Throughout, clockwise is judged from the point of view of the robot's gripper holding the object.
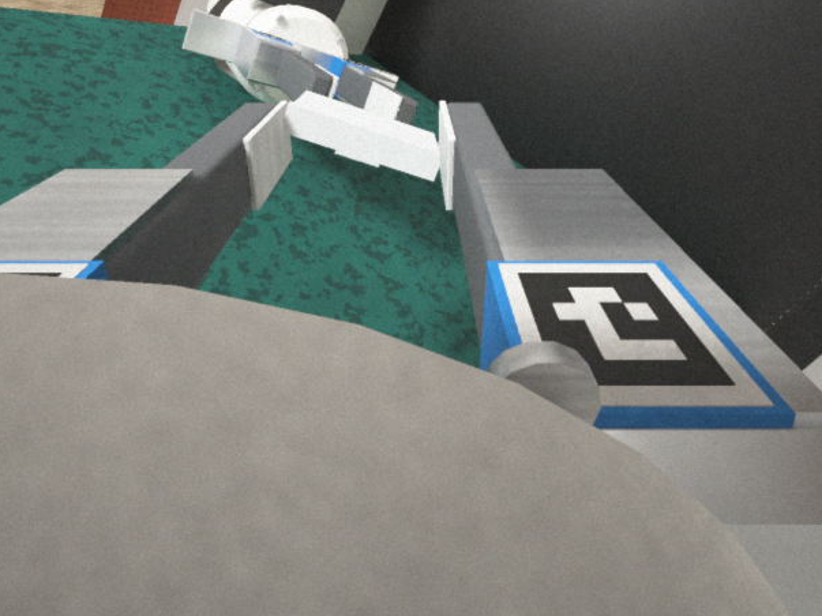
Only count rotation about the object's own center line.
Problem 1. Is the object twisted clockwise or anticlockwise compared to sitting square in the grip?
clockwise
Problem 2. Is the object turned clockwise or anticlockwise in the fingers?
clockwise
